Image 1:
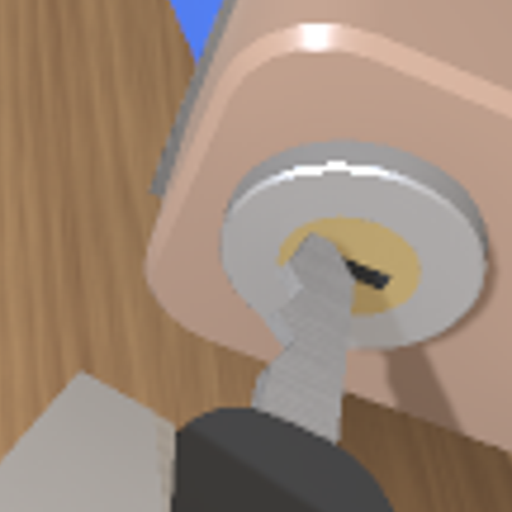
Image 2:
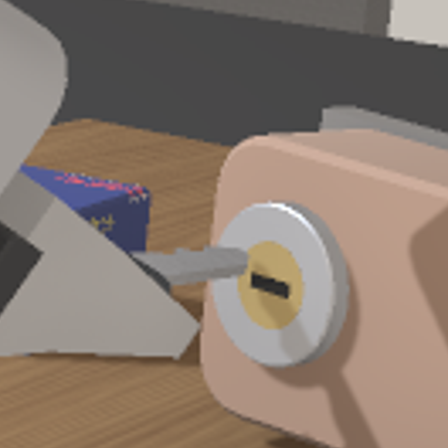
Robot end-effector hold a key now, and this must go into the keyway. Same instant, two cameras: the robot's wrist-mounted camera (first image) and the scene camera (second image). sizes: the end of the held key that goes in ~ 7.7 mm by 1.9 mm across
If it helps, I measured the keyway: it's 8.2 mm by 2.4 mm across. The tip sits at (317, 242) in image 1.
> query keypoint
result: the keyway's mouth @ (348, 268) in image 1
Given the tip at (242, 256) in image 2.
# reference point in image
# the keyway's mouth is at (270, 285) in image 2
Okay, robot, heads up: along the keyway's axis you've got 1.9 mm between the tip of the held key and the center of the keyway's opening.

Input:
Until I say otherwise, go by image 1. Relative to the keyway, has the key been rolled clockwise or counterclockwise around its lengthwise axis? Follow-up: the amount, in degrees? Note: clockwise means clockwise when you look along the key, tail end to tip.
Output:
13° clockwise

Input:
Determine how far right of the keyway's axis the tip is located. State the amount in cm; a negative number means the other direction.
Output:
-0.3

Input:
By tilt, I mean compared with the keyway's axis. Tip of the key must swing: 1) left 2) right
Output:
2

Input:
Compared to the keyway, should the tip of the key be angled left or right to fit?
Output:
Right.

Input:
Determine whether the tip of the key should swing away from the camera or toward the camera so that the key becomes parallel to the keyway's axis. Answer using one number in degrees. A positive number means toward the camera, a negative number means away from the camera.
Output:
-1

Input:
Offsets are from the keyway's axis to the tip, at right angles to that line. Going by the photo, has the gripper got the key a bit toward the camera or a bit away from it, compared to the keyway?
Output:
A bit toward the camera, 5 mm.
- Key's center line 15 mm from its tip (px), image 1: (299, 375)
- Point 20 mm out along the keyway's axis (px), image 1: (317, 439)
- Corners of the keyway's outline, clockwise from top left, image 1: (314, 245), (392, 276), (382, 290), (304, 260)
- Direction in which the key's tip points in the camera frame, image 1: [0.15, -0.84, 0.52]
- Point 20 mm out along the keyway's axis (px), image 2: (168, 298)
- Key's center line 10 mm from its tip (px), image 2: (194, 263)
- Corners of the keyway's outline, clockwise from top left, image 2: (251, 271), (290, 284), (289, 299), (250, 286)
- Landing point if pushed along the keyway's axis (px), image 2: (251, 255)
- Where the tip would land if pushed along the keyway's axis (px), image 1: (320, 227)
